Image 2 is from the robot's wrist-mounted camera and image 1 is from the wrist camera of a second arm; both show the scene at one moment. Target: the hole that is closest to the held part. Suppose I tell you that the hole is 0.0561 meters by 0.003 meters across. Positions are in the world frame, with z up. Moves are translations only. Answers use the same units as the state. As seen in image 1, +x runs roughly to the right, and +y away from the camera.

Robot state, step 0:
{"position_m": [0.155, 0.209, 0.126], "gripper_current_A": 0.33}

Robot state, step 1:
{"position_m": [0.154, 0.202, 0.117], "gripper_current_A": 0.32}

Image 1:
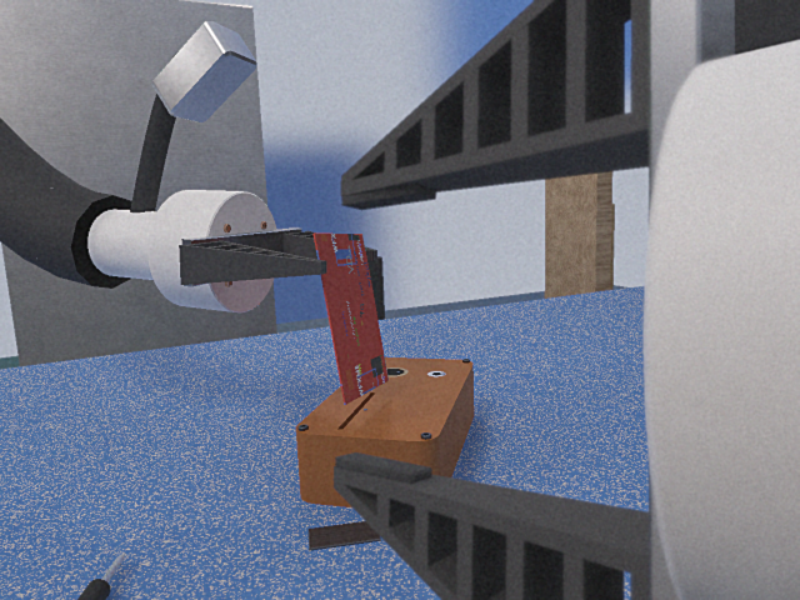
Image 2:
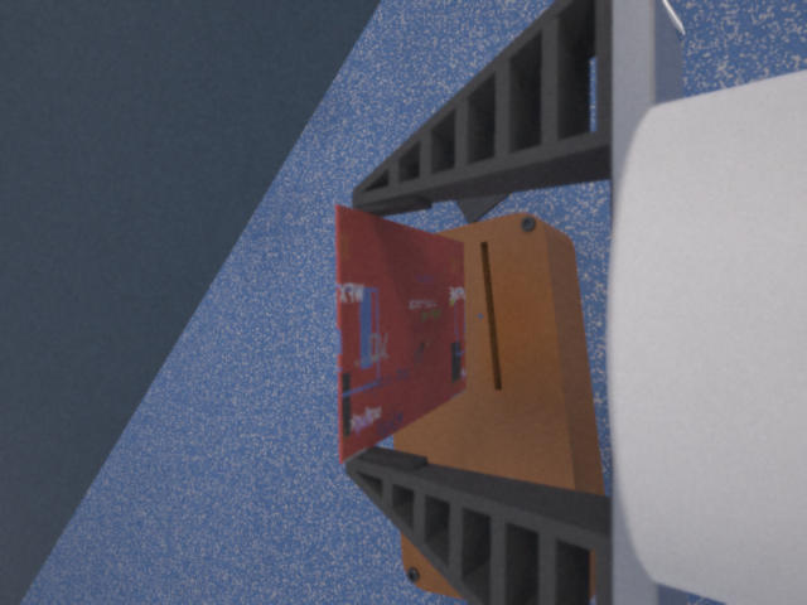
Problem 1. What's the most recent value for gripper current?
0.32 A

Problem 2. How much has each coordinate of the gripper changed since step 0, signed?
[-0.001, -0.007, -0.009]

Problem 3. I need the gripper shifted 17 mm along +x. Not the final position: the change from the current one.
[0.017, 0.000, 0.000]
